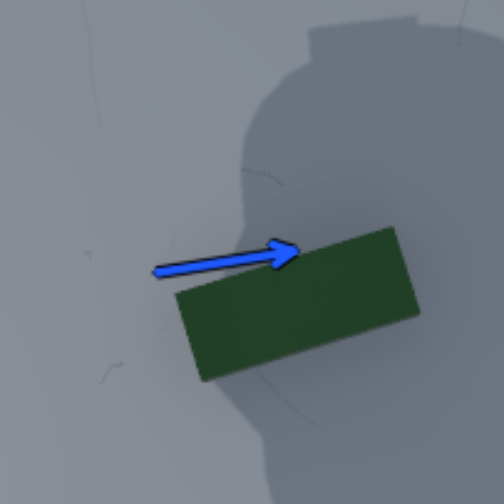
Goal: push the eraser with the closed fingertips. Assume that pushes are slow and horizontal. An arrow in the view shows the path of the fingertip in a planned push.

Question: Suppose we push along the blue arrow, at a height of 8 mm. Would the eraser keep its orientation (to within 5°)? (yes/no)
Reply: yes
